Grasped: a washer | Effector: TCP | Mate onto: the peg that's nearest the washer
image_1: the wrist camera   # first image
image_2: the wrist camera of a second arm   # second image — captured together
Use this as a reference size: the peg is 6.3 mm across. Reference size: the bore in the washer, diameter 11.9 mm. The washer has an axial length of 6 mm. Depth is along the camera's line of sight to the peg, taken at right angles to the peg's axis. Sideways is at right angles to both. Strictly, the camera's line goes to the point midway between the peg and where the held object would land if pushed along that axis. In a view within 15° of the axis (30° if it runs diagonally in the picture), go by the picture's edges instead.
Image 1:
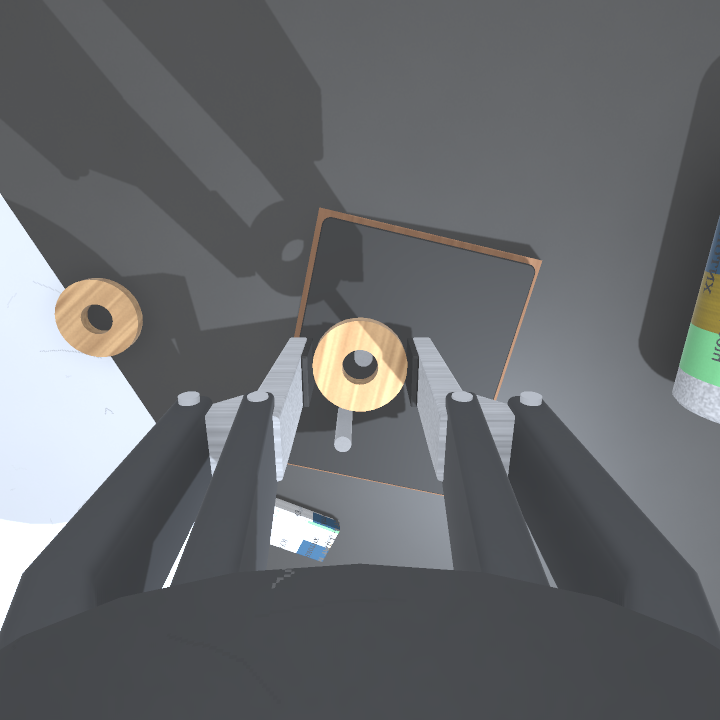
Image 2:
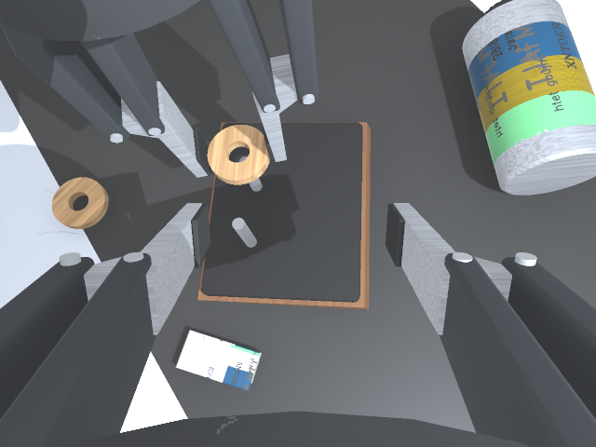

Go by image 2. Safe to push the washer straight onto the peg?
Yes. It's lined up and straight, so slide it straight on.
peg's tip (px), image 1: (363, 358)
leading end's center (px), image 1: (360, 362)
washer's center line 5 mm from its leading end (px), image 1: (360, 366)
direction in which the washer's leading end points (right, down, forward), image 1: [0.00, -0.28, 0.96]
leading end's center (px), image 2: (240, 157)
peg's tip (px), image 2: (245, 161)
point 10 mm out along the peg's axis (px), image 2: (240, 152)
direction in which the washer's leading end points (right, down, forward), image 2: [0.10, 0.32, 0.94]
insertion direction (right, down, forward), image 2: [0.10, 0.32, 0.94]
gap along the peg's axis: 5.5 mm
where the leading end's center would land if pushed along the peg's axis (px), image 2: (242, 162)
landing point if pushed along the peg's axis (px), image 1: (360, 357)
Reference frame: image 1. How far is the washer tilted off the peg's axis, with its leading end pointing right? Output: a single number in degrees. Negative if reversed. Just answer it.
0
